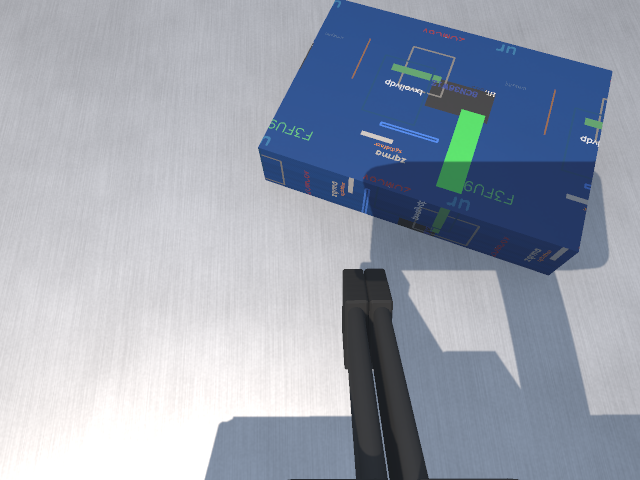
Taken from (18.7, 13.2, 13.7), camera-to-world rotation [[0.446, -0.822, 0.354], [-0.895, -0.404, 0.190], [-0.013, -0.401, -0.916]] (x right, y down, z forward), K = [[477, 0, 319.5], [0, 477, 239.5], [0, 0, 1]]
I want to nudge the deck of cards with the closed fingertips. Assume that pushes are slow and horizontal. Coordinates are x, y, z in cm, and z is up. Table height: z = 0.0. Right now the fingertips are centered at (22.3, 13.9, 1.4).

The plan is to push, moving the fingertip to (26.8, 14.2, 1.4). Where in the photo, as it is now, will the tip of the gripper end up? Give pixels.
(416, 169)

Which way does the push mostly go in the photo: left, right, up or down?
up

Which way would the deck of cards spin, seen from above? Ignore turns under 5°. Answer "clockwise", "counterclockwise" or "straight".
straight
